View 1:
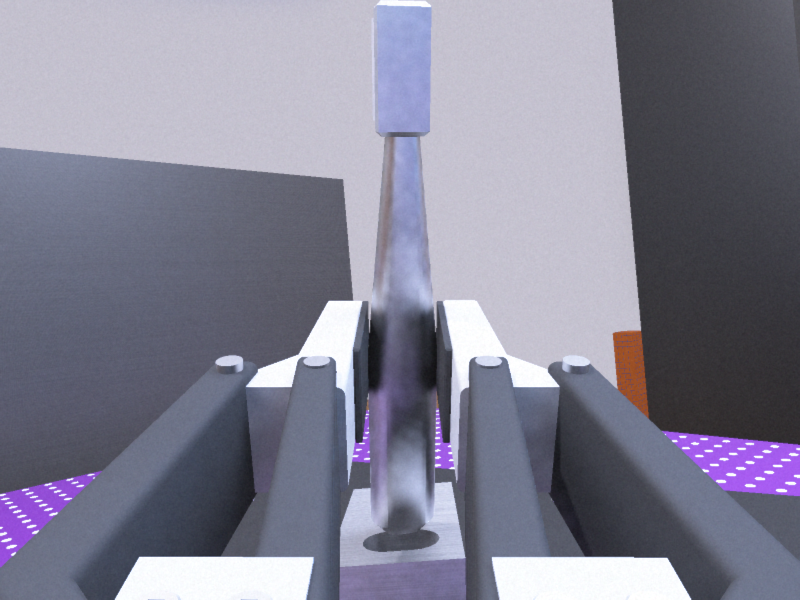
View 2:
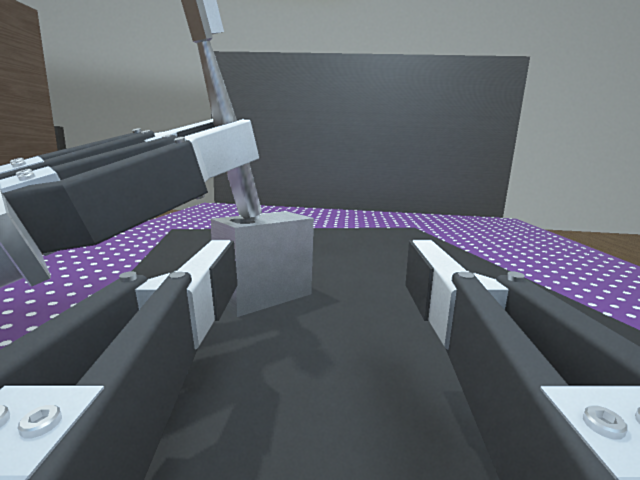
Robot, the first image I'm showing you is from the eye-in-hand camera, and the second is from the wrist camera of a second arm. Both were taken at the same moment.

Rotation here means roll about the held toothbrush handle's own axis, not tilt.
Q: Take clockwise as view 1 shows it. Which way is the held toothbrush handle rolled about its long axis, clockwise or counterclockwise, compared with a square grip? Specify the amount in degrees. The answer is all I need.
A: Counterclockwise, 12°
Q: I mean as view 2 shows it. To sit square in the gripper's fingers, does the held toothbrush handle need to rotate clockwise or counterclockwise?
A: Clockwise
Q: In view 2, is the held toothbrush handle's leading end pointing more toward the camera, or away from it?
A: Away
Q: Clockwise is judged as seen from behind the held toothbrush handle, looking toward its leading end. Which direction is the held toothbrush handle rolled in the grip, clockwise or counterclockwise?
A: Counterclockwise
